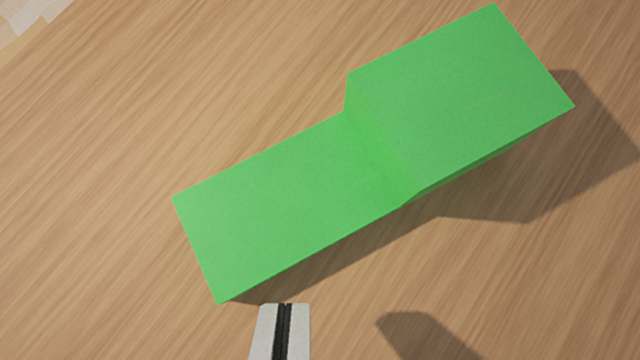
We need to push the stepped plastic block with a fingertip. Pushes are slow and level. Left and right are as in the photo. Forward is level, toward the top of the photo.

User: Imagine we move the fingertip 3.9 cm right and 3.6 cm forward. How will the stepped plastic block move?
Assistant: It slides, and turns counterclockwise by about 5° (seen from above).

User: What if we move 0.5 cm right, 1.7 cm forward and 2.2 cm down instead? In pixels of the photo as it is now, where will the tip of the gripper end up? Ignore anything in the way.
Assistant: [308, 246]

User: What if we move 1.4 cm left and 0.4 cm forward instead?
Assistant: [233, 293]

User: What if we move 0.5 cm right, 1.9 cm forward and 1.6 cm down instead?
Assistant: [307, 238]
